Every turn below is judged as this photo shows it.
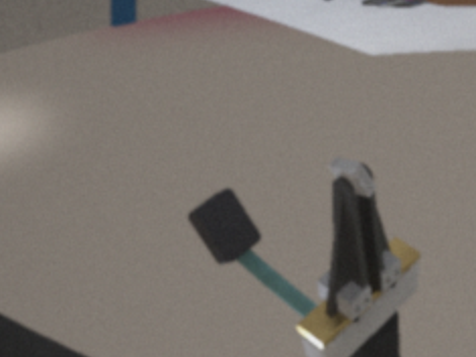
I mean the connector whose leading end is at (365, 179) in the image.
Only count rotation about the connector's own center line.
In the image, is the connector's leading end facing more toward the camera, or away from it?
Toward
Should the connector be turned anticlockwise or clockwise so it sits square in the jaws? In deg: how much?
15 degrees clockwise
